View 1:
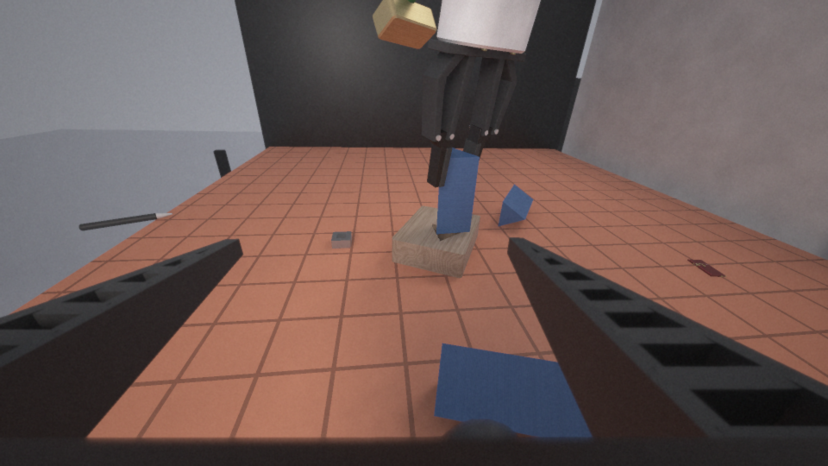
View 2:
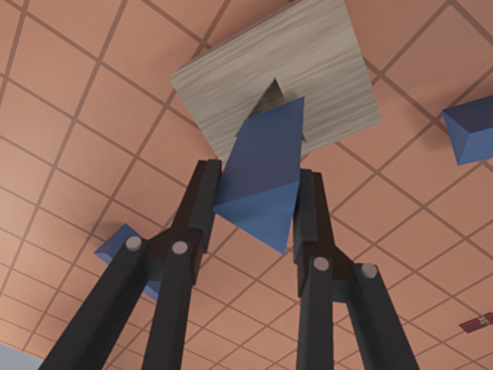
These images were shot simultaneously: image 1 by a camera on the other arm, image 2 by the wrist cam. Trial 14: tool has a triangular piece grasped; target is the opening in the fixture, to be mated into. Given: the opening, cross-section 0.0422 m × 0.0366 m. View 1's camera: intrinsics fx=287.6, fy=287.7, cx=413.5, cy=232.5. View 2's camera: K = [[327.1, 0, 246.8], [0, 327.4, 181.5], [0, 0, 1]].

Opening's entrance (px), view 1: [446, 230]
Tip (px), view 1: [450, 227]
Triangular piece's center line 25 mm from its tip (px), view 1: [452, 208]
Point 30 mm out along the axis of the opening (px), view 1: [448, 206]
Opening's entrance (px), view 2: [272, 119]
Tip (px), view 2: [280, 124]
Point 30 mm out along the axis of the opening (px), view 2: [270, 140]
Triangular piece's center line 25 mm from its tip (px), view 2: [277, 144]
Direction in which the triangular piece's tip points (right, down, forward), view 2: [0.16, -0.56, 0.81]
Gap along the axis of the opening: 2.7 mm
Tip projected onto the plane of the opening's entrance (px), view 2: [280, 122]
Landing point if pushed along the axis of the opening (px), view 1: [450, 229]
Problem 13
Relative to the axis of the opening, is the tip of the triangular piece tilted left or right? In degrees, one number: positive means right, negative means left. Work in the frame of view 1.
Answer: 1
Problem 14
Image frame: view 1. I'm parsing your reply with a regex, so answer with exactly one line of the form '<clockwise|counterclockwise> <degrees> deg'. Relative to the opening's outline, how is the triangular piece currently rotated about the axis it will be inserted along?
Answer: clockwise 32 deg
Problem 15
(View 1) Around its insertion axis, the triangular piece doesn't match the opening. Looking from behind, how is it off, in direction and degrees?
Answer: Clockwise by 32°
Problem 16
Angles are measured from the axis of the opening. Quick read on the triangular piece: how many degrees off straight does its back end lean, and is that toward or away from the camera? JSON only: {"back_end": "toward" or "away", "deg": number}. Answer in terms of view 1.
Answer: {"back_end": "toward", "deg": 5}
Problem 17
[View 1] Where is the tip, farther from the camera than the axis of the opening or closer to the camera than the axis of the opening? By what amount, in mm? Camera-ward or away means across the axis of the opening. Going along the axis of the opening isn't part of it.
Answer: 3.0 mm farther
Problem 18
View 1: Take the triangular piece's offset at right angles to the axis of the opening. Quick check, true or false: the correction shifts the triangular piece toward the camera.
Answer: True
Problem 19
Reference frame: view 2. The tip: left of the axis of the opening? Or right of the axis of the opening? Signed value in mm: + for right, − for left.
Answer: 5.4
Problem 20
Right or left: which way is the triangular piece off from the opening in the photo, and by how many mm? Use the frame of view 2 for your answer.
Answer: Right, 5.4 mm
